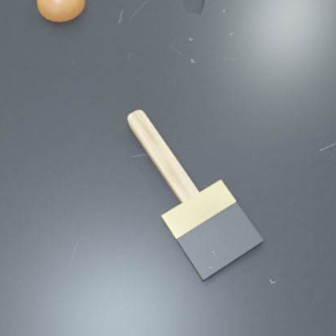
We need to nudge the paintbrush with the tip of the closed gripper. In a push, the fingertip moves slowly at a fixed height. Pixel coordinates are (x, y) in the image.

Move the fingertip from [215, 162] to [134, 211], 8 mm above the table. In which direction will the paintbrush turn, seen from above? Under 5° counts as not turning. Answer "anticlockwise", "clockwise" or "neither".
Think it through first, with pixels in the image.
In the image, it goes mostly left.
The center of mass is at [194, 204].
The push's line passes above the center of mass.
Pushing left, above the center of mass, turns it counterclockwise.
Answer: anticlockwise
